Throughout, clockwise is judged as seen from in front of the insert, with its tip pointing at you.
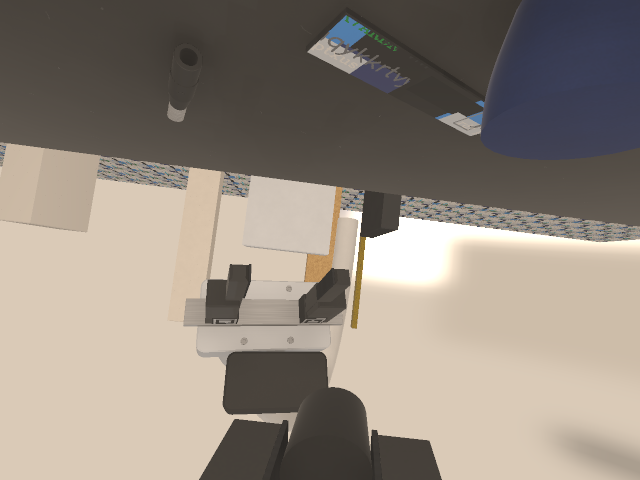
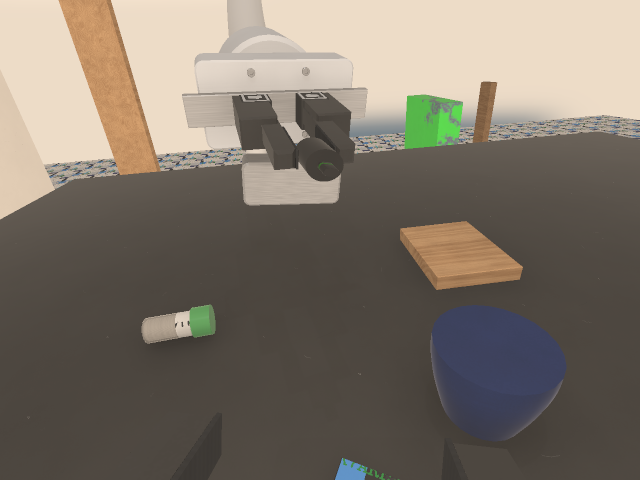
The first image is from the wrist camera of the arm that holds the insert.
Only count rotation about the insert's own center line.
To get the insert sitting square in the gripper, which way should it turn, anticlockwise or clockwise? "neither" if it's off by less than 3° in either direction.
anticlockwise
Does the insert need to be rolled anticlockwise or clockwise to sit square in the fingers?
anticlockwise
